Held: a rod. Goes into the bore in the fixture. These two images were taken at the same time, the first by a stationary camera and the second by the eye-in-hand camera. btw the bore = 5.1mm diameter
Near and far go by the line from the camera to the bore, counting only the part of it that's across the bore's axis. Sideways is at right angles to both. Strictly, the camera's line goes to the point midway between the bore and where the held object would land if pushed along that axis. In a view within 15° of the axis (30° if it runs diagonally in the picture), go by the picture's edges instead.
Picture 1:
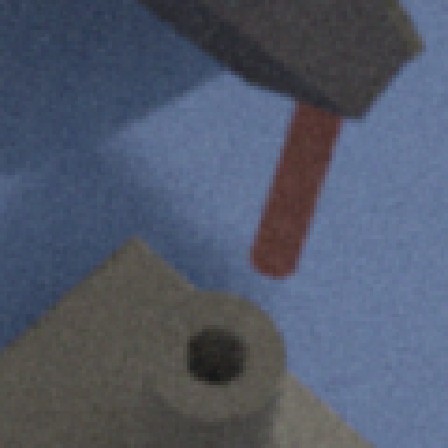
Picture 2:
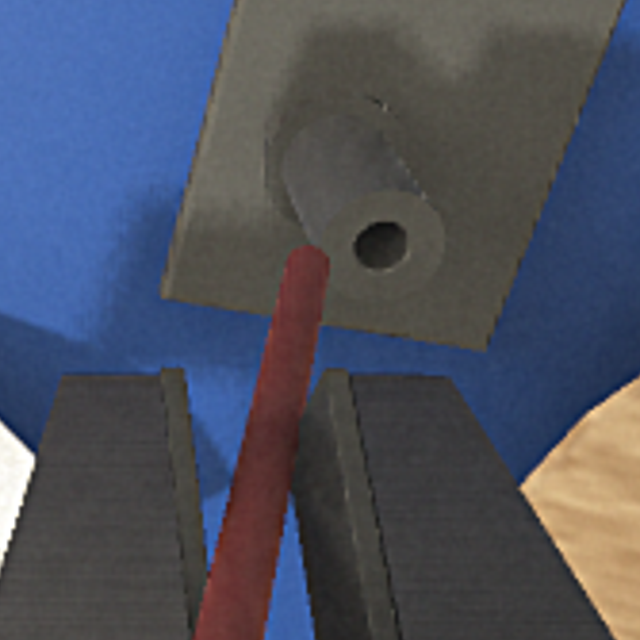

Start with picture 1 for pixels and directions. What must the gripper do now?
Swing the rod's back end 5 degrees left and 13 degrees towards the camera, pivoting on its tip. Move the rod 3.5 mm left and 7.0 mm towards the camera. Then slide it straight in.
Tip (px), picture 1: (273, 259)
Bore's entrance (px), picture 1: (214, 354)
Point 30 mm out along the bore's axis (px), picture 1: (241, 177)
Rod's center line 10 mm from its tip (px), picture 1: (298, 180)
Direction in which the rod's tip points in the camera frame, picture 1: [-0.12, 0.72, 0.68]
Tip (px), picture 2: (308, 265)
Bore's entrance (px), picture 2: (382, 247)
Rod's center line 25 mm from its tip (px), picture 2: (281, 392)
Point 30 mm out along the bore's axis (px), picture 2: (467, 399)
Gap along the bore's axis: 4.7 mm
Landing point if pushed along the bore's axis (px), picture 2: (299, 245)
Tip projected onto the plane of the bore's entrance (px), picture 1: (269, 286)
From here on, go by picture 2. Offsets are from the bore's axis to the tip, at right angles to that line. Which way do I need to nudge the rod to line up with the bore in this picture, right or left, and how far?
Right, 6.8 mm
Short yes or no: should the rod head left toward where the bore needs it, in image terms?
No
